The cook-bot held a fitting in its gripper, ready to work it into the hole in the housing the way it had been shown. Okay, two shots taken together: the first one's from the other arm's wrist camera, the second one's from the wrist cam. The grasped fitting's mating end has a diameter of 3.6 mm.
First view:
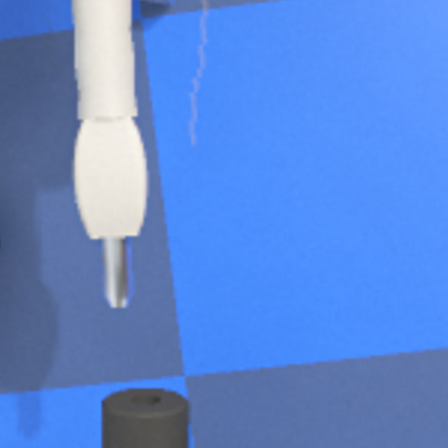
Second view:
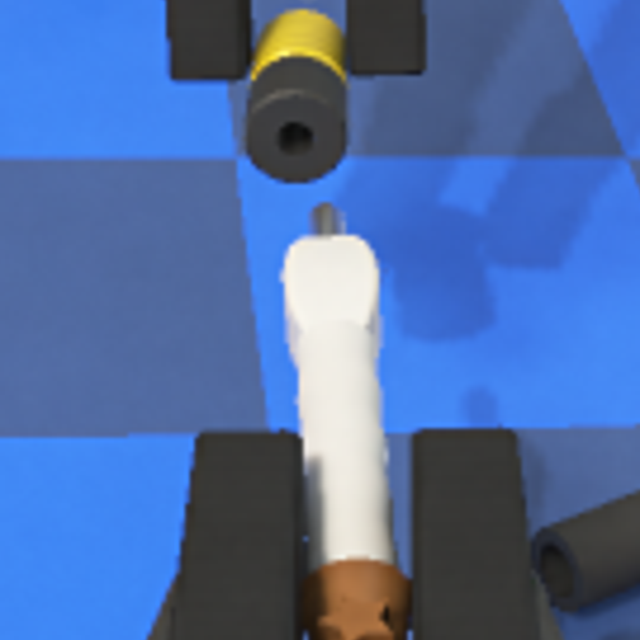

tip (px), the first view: (119, 306)
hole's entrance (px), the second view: (295, 139)
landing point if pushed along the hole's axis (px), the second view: (327, 161)
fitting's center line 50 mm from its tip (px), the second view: (352, 571)

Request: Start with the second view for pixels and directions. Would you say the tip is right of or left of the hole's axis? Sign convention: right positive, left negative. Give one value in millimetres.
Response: 3.4

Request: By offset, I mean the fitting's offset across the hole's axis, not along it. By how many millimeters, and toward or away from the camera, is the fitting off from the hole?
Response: 2.3 mm away from the camera.

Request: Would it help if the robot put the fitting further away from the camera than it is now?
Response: No
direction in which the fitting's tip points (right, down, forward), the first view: [0.06, 0.99, 0.13]
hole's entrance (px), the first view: (145, 400)

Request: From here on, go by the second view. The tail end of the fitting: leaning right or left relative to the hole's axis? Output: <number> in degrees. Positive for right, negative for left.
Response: 4

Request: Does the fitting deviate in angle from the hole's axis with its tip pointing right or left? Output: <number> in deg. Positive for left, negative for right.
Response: 4
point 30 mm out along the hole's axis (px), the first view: (144, 150)
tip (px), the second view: (325, 211)
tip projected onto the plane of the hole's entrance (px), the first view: (120, 393)
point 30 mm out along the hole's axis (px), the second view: (283, 286)

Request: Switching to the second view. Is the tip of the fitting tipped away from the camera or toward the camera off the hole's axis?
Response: toward

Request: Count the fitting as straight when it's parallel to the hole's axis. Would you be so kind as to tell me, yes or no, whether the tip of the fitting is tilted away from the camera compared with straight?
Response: No
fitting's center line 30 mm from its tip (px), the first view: (104, 54)
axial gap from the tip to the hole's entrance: 11.0 mm

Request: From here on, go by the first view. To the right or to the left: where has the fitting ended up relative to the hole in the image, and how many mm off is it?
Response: To the left, 3.0 mm

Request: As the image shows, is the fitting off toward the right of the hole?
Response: No
